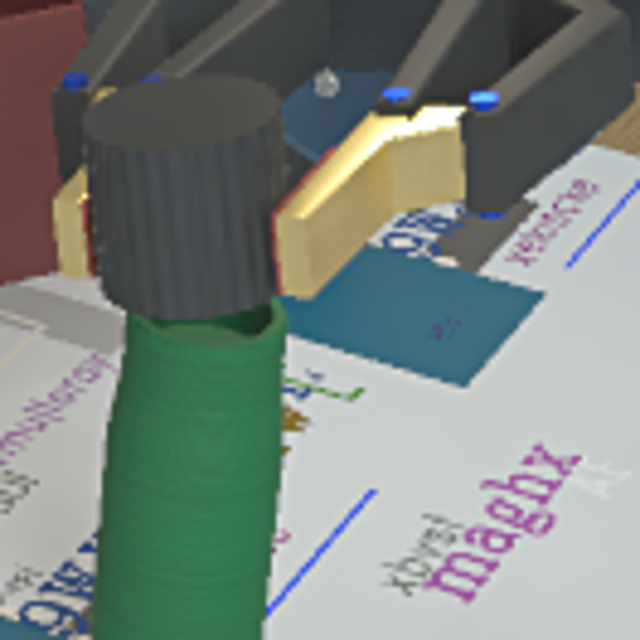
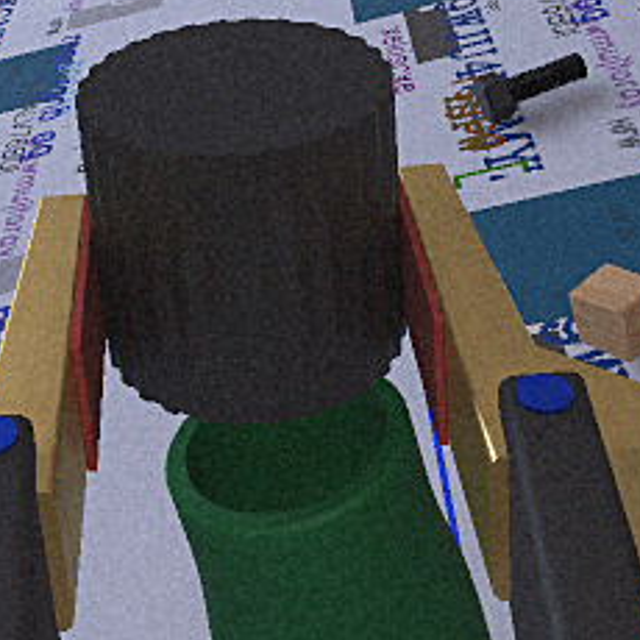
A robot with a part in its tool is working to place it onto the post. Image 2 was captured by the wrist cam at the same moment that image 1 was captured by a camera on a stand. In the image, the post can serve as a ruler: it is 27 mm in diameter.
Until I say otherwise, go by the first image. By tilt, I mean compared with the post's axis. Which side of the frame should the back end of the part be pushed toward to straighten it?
Right

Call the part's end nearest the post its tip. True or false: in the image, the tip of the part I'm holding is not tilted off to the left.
True

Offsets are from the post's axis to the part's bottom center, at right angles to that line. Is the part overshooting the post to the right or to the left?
left

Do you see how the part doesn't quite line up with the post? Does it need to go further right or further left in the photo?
It needs to go further right.

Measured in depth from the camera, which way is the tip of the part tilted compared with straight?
Toward the camera

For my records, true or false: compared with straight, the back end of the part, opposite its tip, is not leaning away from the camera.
False

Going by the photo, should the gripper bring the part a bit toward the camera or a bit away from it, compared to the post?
A bit away from the camera, 6.5 mm.
